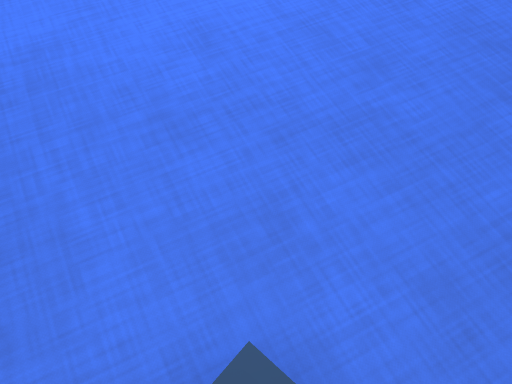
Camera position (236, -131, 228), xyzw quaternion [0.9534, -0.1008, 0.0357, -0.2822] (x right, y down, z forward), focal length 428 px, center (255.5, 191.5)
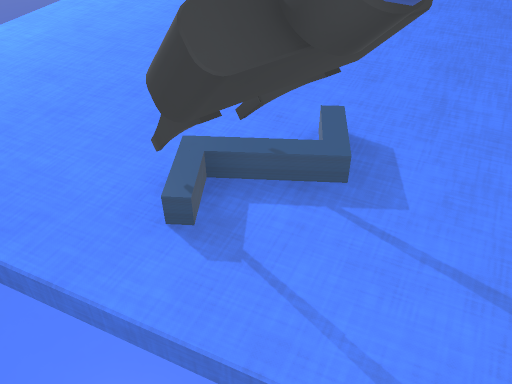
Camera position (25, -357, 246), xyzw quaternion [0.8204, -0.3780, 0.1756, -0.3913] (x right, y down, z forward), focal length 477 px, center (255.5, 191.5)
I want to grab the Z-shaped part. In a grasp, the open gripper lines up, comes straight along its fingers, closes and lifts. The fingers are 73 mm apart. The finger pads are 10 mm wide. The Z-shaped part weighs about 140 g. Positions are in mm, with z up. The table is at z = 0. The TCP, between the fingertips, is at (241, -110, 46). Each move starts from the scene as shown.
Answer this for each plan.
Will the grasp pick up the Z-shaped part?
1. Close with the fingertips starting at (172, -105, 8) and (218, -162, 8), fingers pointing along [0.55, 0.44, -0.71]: Yes
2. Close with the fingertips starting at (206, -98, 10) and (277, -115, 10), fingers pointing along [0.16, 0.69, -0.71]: No
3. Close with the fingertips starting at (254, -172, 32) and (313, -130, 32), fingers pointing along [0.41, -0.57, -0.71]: No
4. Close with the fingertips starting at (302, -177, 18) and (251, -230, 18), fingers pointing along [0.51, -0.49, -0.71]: No
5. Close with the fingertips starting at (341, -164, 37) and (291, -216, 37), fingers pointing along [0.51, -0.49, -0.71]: No
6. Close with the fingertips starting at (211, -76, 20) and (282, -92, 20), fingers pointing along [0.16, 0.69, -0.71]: No
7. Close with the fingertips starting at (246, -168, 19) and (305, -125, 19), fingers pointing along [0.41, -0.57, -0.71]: Yes
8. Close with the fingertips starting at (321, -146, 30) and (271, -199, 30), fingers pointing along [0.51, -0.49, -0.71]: No
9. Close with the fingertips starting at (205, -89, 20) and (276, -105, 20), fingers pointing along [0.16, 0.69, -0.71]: No
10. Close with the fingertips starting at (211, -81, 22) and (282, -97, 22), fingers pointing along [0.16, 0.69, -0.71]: No
